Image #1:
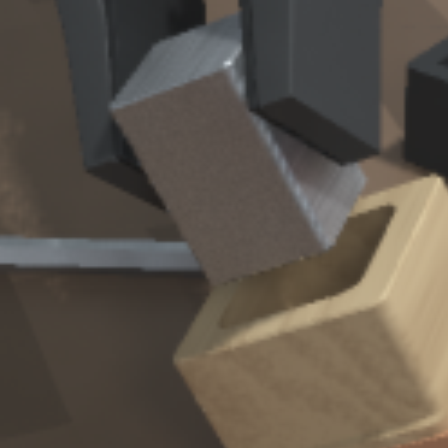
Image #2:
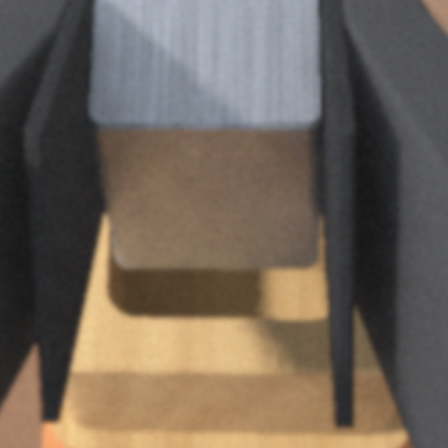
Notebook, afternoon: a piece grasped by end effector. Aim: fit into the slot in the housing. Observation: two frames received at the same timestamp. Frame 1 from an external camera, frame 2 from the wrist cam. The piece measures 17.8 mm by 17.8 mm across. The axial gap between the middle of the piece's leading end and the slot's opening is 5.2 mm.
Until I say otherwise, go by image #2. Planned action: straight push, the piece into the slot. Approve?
Yes. It's lined up and straight, so push it straight in.
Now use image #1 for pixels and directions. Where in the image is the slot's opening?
x=307, y=265
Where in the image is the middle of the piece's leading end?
x=290, y=233
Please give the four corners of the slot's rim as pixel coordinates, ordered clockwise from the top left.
x=262, y=244, x=401, y=199, x=357, y=289, x=211, y=333
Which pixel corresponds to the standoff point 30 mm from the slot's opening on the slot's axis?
x=194, y=64
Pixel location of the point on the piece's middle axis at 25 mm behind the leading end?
x=195, y=64
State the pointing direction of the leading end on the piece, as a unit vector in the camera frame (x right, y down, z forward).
[0.47, 0.80, 0.38]
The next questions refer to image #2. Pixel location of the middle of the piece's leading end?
x=217, y=178
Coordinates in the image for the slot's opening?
x=225, y=209
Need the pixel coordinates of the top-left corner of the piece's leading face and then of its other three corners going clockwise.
x=122, y=91, x=316, y=90, x=320, y=271, x=114, y=269
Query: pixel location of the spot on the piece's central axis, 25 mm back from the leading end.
x=206, y=34
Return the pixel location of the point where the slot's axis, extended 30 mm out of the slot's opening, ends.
x=213, y=43
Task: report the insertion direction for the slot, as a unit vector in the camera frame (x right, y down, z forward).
[0.10, 0.51, 0.85]
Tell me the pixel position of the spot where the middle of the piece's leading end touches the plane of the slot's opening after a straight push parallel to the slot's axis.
x=219, y=203
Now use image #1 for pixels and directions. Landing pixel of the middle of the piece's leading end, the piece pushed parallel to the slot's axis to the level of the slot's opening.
x=309, y=267
